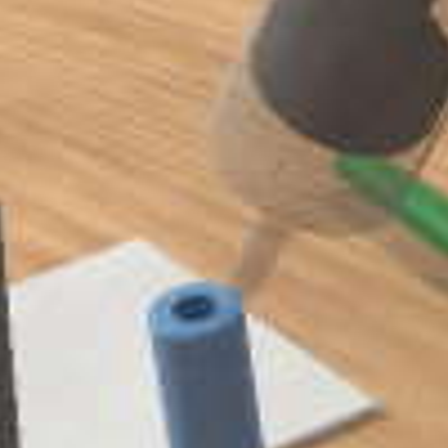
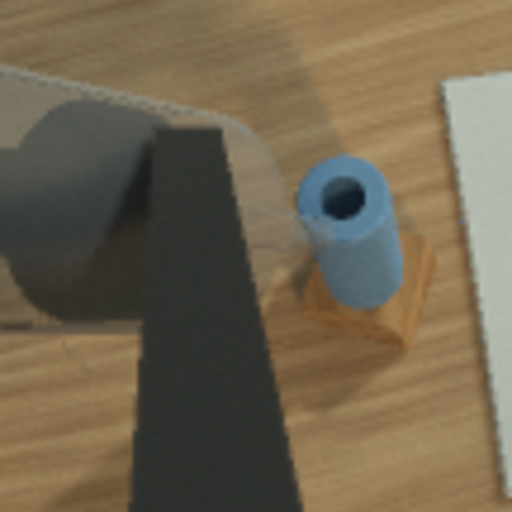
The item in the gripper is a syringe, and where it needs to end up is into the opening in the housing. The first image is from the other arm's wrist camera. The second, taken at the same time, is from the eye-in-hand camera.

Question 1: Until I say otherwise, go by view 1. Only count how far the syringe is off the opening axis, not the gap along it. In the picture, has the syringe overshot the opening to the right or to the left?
It has overshot to the right.
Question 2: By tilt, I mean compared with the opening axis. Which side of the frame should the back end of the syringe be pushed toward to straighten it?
Left
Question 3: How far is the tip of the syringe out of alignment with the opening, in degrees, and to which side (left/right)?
22 degrees, left
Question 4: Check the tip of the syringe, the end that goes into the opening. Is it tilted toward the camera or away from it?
Away from it
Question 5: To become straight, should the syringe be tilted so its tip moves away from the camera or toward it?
It should be tilted so its tip moves toward the camera.
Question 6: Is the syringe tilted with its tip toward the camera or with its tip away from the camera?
It's tilted 20° with its tip away from the camera.
